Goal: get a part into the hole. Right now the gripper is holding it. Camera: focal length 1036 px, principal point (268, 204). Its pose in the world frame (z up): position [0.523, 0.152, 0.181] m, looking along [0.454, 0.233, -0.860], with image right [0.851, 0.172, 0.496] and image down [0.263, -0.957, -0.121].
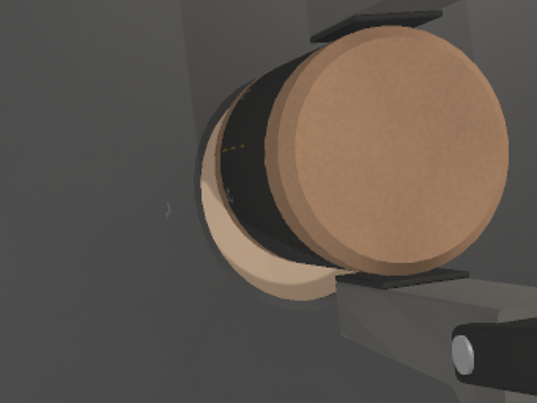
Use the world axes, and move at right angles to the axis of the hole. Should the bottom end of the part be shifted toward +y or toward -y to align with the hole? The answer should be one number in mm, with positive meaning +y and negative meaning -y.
-2.7
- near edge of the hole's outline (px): (208, 216)
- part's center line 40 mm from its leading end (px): (394, 151)
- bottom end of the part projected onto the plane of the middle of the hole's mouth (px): (285, 170)
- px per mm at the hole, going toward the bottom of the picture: 5.1
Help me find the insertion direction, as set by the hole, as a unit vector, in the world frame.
[0.00, 0.00, -1.00]
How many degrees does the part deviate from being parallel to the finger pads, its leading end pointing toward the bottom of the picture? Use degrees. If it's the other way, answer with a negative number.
0.0
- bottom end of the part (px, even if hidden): (309, 163)
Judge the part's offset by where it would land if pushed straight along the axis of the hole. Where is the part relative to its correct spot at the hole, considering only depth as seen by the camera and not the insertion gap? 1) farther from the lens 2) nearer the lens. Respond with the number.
2
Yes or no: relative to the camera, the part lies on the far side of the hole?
No
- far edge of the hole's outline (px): (386, 166)
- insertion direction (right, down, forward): [-0.50, 0.12, 0.86]
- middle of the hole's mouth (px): (302, 190)
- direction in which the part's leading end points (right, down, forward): [-0.28, 0.01, 0.96]
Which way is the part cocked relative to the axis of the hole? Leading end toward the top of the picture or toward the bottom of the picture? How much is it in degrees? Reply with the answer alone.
up, 2.9°
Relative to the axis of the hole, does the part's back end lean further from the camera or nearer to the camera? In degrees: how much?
nearer, 14.6°
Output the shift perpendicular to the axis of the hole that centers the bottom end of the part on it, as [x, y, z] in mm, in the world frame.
[4.5, -2.7, 0.0]
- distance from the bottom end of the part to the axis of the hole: 5.3 mm
